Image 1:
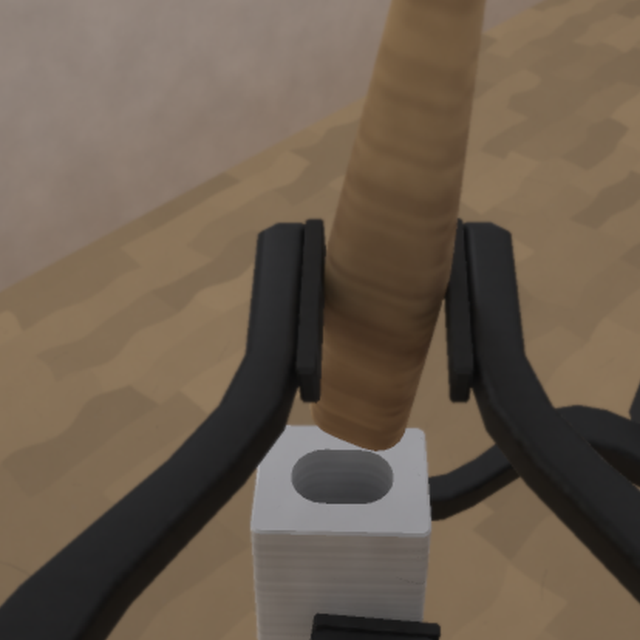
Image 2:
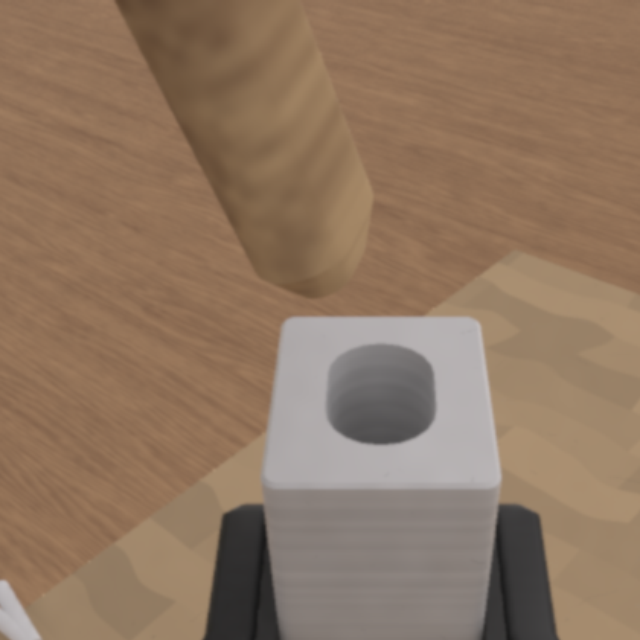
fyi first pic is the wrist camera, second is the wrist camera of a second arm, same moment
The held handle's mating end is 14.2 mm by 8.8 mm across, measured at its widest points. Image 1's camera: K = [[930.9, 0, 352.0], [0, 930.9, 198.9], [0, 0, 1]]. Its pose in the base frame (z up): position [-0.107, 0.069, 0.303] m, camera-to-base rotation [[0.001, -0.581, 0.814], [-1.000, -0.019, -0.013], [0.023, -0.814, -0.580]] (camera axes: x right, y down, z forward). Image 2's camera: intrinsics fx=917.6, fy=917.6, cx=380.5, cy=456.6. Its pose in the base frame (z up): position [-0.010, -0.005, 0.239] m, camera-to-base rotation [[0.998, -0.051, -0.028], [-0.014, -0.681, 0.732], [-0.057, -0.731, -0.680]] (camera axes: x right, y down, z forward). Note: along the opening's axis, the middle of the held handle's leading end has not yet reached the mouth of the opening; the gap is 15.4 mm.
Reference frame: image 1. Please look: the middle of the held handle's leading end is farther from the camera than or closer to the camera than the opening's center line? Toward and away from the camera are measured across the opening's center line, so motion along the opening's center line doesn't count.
Closer
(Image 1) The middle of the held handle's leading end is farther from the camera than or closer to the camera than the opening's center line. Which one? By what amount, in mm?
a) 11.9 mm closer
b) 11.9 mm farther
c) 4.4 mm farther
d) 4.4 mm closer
d
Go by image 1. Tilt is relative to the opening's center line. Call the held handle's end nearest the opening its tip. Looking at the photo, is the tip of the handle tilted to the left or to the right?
To the left.
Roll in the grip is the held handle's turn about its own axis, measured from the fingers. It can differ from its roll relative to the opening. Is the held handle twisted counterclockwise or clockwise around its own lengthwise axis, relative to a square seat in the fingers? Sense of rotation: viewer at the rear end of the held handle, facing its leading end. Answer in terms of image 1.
Clockwise
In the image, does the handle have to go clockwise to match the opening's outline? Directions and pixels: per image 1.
No.
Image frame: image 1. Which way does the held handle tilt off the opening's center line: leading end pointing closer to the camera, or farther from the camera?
Farther
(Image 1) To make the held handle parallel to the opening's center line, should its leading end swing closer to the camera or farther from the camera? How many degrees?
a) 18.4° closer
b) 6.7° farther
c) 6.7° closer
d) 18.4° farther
a
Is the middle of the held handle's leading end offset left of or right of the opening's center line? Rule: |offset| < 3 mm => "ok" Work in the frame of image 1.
ok
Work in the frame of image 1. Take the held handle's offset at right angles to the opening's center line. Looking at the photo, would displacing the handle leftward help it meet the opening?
Yes
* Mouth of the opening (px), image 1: (342, 475)
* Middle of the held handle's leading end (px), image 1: (355, 427)
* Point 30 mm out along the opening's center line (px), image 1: (344, 331)
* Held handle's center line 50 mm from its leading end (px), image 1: (396, 217)
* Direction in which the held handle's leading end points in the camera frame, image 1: [-0.08, 0.63, 0.77]
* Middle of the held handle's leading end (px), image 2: (331, 266)
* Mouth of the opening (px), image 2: (380, 391)
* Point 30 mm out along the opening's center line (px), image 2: (380, 92)
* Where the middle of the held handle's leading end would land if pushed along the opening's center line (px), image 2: (336, 402)
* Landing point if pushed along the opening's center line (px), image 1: (353, 498)
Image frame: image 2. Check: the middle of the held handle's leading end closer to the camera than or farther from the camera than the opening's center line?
Closer
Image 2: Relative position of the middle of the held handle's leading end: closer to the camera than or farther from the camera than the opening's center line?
Closer
